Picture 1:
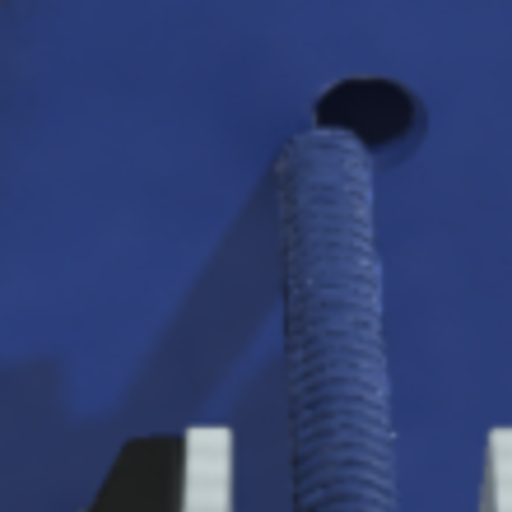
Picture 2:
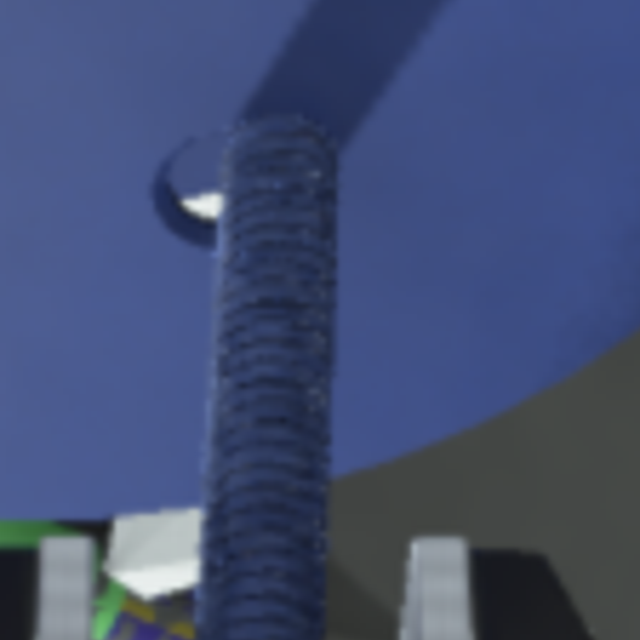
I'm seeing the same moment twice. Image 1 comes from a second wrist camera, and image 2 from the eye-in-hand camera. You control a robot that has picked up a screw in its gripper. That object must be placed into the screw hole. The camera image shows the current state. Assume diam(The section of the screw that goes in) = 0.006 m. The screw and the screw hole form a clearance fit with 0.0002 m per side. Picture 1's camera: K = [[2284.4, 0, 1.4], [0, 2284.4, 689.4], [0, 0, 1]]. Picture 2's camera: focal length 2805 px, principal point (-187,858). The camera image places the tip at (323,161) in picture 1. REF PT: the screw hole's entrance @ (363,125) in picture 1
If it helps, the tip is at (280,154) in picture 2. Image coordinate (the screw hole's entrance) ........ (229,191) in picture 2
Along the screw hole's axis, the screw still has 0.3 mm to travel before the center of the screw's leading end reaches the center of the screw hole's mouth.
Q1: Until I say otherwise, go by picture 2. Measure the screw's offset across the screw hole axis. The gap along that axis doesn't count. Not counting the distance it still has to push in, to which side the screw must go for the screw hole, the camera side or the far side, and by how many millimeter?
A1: To the far side, 2 mm.
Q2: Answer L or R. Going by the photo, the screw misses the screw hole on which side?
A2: R
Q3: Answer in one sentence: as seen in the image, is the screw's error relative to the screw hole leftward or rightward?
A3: Its error is rightward.
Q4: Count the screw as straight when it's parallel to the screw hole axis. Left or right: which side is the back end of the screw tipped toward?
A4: Left
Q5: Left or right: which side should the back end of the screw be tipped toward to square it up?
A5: Right
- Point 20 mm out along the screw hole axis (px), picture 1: (366,353)
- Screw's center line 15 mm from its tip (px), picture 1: (333,321)
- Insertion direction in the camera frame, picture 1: [0.08, -0.80, 0.59]
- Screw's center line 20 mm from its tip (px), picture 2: (267,445)
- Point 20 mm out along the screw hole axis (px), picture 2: (231,470)
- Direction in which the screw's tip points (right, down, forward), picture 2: [0.12, -0.82, 0.55]
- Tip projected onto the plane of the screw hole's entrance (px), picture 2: (280,150)
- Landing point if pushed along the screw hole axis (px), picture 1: (323,158)
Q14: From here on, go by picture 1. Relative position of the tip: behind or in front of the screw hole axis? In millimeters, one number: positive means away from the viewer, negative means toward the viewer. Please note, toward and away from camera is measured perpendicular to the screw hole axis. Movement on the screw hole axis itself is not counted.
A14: 3
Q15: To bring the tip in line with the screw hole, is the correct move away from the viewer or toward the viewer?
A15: Toward
